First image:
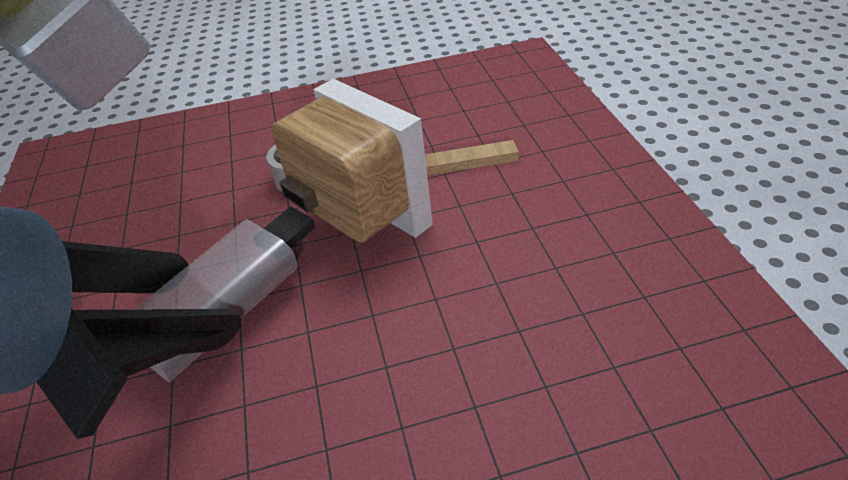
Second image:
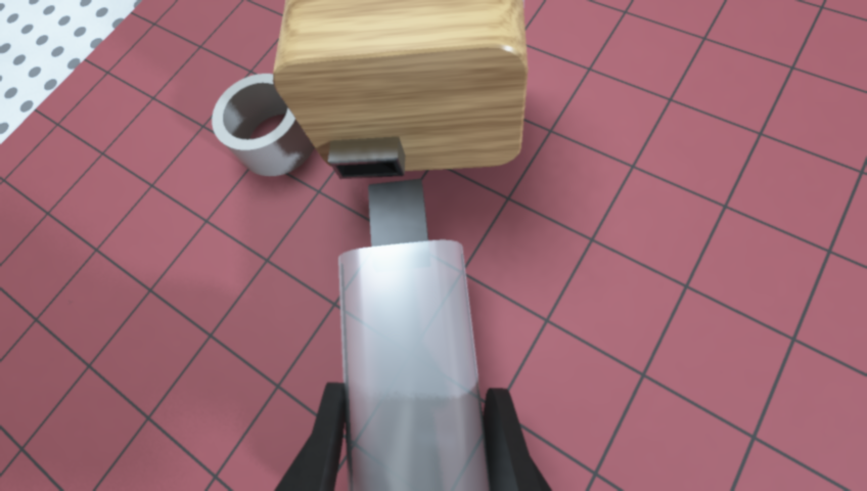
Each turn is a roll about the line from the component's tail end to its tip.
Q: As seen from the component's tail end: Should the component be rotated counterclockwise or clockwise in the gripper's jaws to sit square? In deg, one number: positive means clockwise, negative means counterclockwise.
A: 8
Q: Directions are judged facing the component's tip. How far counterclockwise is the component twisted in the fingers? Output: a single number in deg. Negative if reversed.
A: -8
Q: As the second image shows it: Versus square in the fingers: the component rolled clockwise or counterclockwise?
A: Counterclockwise
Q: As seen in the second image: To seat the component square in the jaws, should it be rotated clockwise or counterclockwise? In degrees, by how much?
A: Clockwise, 8 degrees
